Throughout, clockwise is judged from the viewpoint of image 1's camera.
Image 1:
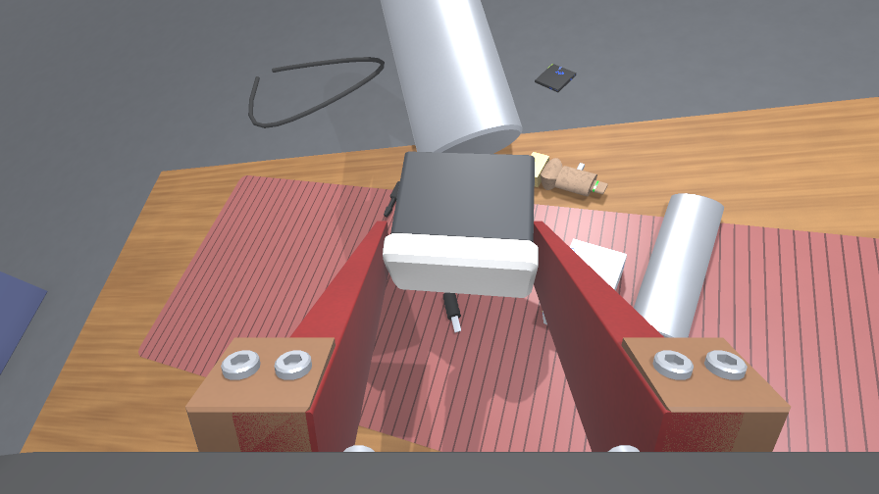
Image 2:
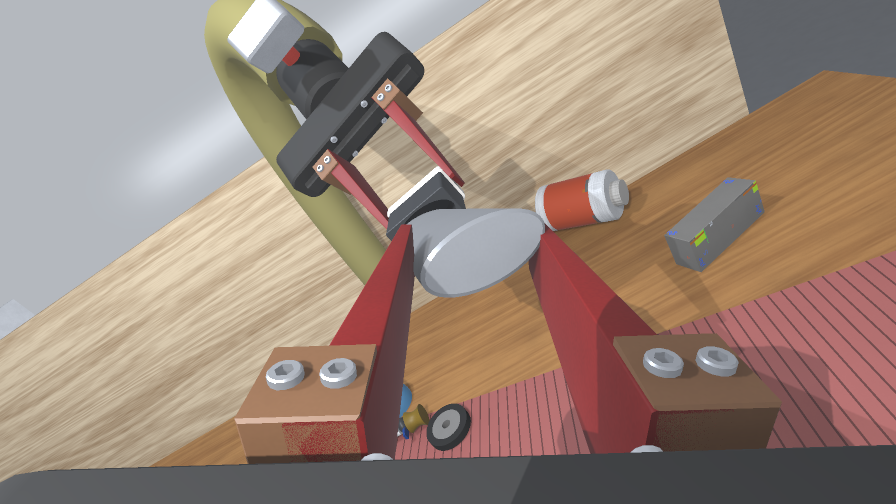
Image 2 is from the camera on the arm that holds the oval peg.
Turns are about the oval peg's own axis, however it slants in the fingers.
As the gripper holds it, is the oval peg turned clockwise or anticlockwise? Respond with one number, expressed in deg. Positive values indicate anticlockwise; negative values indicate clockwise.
-25.0
